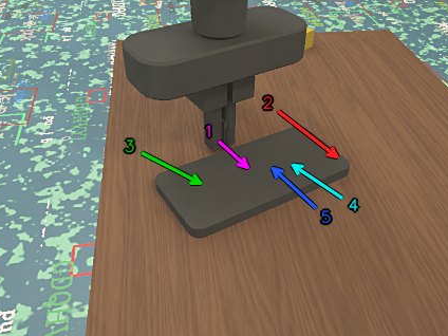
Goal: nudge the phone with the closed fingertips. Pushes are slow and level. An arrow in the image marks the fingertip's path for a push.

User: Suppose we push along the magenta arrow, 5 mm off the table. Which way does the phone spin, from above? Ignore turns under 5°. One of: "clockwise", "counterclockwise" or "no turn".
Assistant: no turn
